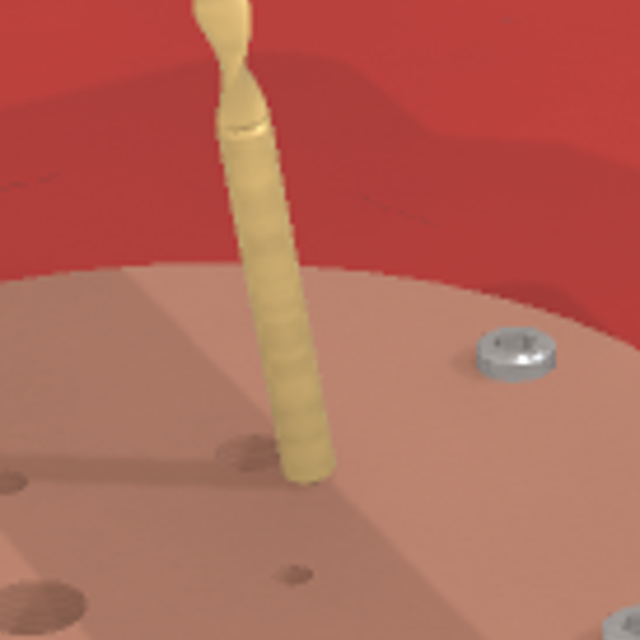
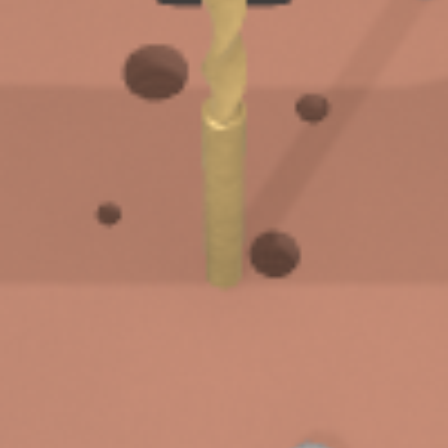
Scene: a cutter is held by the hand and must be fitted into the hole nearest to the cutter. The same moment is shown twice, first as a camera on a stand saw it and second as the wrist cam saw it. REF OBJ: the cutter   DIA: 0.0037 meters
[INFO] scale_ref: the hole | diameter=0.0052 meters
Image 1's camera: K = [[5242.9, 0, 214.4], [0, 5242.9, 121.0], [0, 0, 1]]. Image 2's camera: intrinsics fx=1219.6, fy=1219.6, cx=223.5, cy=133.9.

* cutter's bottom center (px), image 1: (310, 472)
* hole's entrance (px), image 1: (250, 453)
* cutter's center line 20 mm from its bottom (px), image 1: (263, 226)
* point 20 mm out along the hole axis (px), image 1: (236, 197)
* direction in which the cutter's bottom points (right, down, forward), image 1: [0.17, 0.87, 0.47]
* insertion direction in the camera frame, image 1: [0.05, 0.90, 0.42]
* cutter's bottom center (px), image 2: (223, 273)
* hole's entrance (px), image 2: (274, 254)
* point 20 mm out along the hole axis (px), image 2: (284, 168)
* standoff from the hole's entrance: 0.3 mm
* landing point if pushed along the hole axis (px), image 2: (223, 275)
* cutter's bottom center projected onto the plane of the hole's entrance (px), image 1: (310, 476)

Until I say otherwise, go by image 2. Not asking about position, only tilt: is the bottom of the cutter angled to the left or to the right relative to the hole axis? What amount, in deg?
1 deg right

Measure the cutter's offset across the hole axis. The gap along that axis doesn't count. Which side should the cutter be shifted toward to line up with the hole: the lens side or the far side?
the far side

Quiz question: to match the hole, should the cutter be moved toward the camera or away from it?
Away from it

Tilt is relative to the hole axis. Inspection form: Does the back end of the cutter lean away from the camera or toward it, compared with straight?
The back end leans 7° away from the camera.

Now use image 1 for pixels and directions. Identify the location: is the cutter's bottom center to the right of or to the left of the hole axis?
right
